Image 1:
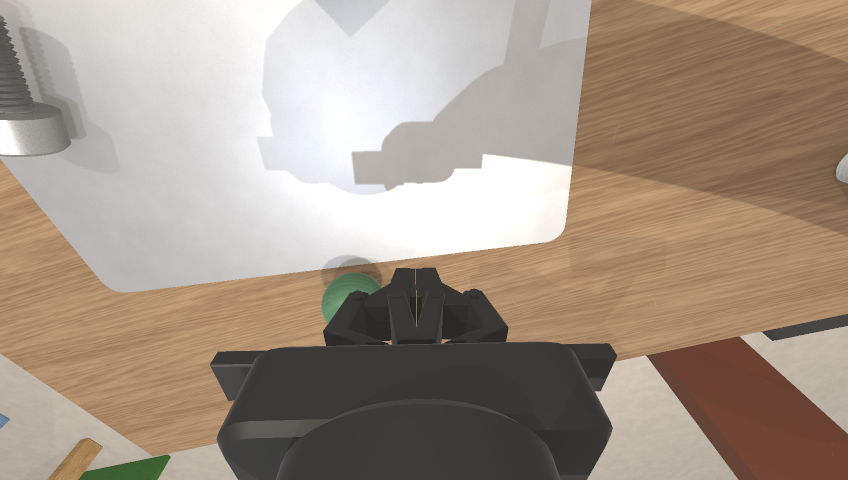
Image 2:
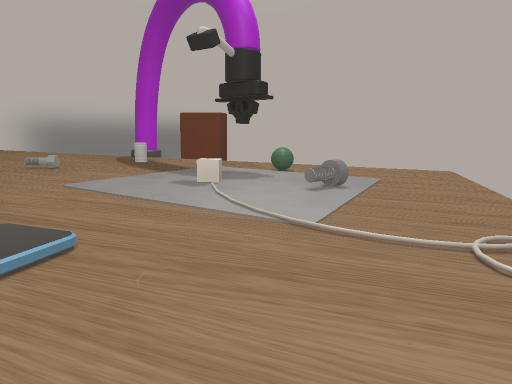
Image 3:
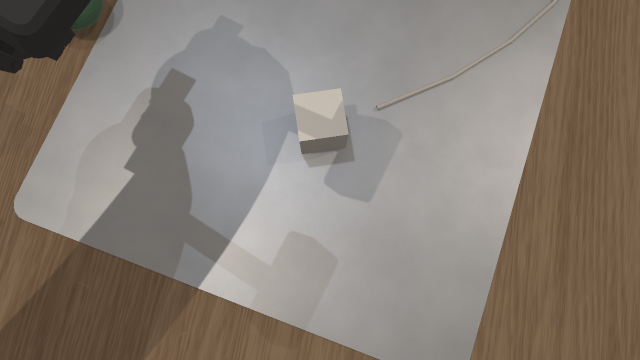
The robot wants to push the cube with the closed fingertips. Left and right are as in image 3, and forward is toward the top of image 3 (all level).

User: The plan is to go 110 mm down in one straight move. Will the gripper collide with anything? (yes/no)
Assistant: yes
